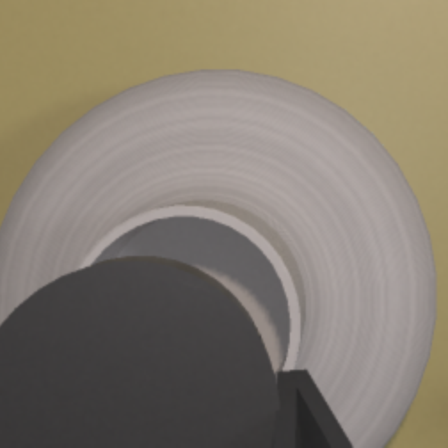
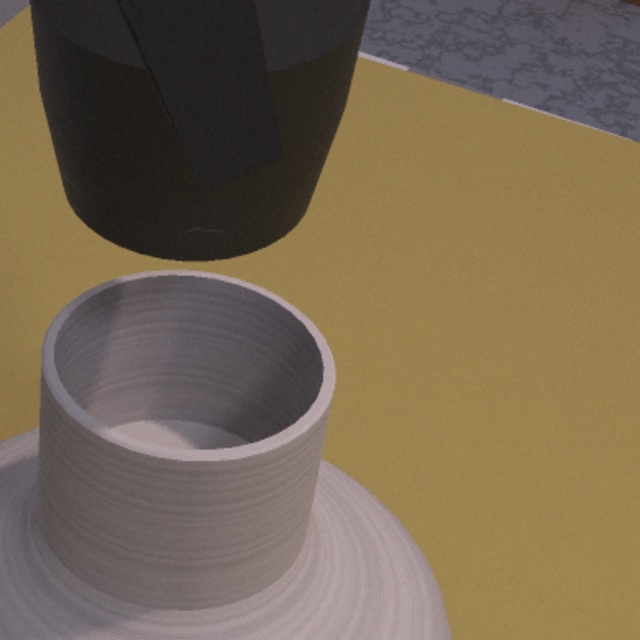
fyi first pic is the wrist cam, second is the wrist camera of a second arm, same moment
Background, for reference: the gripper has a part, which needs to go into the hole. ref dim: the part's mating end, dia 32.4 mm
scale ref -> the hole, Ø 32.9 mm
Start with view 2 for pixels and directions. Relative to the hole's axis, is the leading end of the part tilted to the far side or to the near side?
Far side
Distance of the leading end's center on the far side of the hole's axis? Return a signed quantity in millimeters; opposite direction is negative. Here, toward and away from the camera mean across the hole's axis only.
0.4
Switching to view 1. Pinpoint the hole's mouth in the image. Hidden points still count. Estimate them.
x=179, y=329
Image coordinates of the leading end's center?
x=145, y=372
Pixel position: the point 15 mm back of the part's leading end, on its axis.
x=132, y=400
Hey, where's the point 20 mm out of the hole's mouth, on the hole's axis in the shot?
x=160, y=349
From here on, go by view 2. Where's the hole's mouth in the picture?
x=189, y=357
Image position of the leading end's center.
x=187, y=180
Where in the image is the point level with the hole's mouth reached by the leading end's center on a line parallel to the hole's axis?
x=170, y=353
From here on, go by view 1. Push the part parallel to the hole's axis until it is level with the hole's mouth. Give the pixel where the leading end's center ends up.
x=171, y=344
